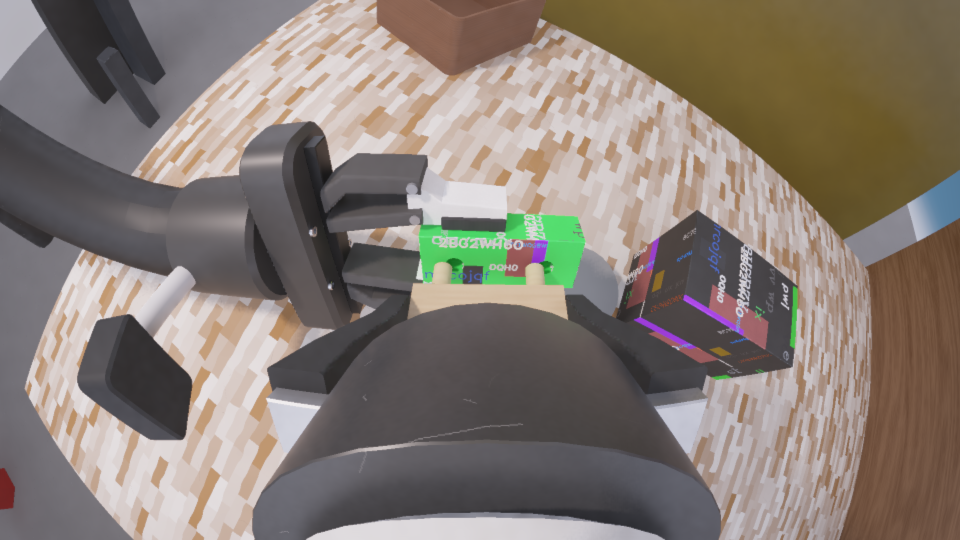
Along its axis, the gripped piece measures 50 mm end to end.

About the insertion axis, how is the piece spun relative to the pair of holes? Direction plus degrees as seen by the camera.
CCW 3°
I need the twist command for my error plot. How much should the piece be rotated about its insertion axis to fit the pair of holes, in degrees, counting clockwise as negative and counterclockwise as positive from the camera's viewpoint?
-3°
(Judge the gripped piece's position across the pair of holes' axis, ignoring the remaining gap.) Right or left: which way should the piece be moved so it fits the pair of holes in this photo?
right
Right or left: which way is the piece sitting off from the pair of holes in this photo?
left
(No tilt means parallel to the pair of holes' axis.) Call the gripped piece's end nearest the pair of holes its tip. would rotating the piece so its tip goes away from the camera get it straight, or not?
yes
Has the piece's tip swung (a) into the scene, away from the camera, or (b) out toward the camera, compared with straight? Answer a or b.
b
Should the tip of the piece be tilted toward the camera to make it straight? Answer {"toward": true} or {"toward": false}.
{"toward": false}
